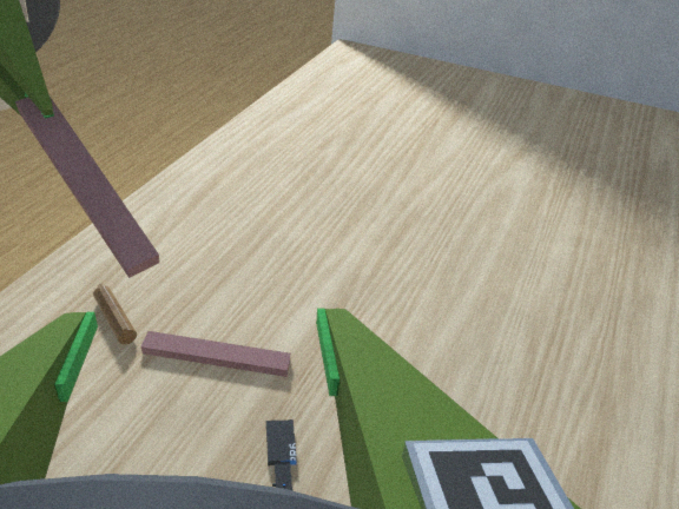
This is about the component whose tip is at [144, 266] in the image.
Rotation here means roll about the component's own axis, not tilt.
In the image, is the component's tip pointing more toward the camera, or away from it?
toward
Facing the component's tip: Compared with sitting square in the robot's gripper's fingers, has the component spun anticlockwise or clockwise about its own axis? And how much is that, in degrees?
anticlockwise, 4.4 degrees
